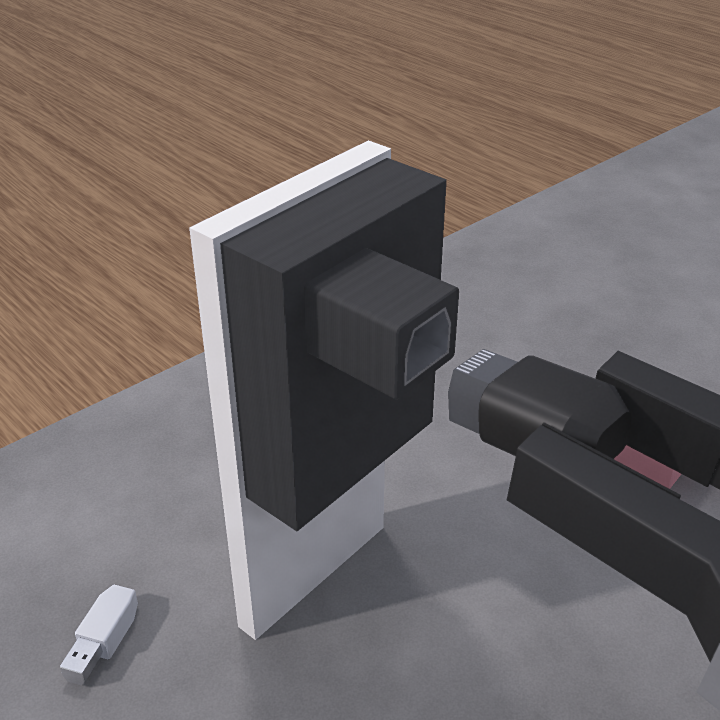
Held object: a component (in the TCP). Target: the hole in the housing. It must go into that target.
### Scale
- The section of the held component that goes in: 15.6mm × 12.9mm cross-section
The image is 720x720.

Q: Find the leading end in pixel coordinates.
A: (468, 382)
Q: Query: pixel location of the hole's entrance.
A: (428, 344)
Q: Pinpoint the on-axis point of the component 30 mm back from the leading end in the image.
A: (580, 427)
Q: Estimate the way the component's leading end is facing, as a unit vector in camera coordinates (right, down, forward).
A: [-0.72, -0.31, 0.62]
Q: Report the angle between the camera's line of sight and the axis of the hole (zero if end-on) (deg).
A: 62 degrees
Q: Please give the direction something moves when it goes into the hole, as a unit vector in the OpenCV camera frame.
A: [-0.76, -0.39, 0.52]
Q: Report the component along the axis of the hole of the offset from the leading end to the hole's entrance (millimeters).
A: 12 mm
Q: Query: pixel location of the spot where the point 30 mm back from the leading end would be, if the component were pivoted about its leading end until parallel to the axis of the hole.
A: (582, 438)
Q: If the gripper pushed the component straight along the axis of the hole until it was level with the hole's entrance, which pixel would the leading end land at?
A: (426, 361)
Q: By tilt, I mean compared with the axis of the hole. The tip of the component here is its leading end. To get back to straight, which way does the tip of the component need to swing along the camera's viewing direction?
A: Toward the camera
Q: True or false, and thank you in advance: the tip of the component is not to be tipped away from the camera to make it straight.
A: True
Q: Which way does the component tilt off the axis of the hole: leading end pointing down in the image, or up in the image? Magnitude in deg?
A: Down, 3 degrees
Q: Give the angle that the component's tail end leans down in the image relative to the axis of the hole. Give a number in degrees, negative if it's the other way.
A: -3
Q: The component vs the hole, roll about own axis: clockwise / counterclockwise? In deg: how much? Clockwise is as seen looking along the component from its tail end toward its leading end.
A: 0 degrees
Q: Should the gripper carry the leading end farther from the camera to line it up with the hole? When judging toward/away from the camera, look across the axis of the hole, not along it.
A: No
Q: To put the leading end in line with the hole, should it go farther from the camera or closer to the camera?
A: Closer
